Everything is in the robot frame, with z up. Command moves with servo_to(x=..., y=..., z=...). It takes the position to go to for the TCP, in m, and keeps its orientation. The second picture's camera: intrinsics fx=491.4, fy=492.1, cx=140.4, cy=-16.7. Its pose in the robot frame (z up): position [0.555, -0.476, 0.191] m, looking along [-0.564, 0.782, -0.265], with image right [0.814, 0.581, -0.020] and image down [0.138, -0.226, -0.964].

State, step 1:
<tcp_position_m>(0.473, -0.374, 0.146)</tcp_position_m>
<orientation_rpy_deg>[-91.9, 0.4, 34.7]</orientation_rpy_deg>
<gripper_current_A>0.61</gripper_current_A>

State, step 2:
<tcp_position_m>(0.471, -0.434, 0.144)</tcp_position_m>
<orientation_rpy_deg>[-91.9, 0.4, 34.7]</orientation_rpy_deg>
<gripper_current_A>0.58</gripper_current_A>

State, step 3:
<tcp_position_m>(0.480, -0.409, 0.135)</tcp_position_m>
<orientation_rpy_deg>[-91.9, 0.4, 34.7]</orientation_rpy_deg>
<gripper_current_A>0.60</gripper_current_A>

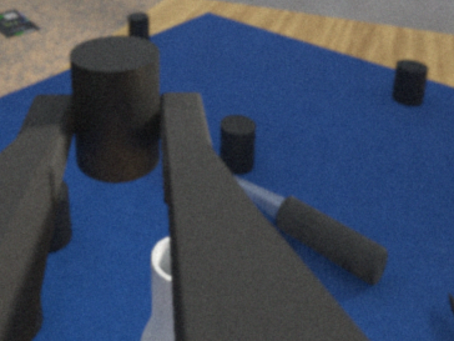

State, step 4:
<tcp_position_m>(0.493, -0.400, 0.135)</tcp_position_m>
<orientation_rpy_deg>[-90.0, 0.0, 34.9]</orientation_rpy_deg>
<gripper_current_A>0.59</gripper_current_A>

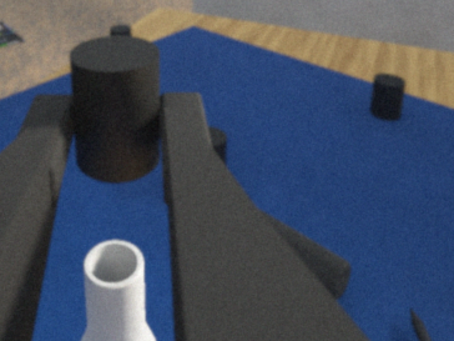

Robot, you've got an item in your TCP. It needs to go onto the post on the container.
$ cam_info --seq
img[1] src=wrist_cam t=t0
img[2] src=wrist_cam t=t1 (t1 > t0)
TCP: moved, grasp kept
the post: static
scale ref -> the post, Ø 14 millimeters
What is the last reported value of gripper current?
0.59 A
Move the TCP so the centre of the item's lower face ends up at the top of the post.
servo_to(x=0.491, y=-0.401, z=0.107)
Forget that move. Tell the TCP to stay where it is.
servo_to(x=0.493, y=-0.400, z=0.135)
